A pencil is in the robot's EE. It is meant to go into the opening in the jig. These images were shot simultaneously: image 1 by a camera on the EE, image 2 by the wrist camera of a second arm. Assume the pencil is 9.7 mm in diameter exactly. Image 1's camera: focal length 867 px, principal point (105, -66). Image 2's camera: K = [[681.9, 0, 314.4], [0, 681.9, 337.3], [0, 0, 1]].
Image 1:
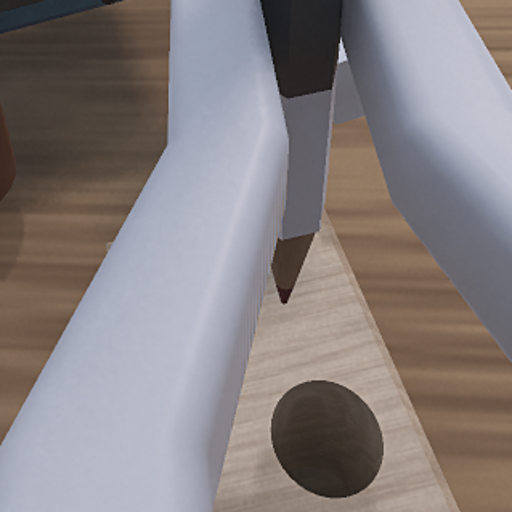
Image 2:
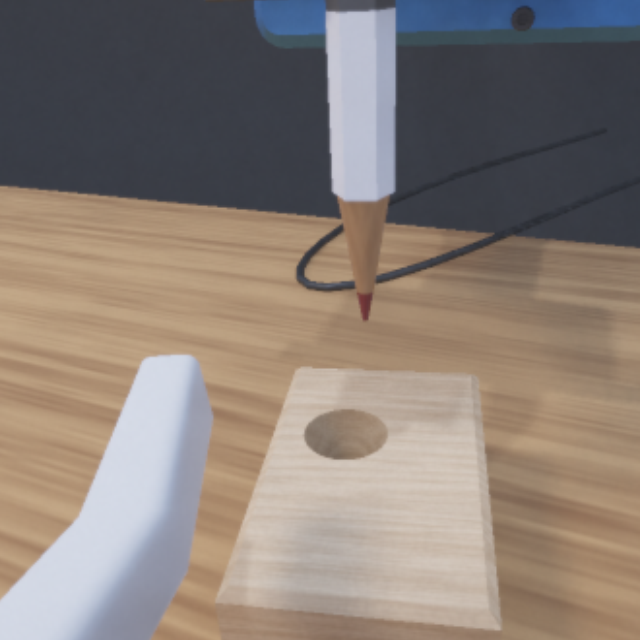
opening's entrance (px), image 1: (326, 436)
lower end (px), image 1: (284, 300)
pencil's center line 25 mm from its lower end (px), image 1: (289, 195)
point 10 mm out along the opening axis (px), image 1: (330, 408)
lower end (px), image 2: (365, 319)
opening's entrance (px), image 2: (345, 433)
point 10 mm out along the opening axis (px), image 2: (344, 392)
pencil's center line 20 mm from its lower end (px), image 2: (363, 207)
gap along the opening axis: 30.0 mm
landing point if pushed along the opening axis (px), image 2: (368, 457)
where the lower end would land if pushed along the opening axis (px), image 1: (278, 395)

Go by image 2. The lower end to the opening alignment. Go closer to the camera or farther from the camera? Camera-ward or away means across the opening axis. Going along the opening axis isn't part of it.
farther

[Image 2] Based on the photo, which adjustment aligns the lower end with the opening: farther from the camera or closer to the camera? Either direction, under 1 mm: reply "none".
farther

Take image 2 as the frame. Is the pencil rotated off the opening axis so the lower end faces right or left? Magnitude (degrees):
0 deg

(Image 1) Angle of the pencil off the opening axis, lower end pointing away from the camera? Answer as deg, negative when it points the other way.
0

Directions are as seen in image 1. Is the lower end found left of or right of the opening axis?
left
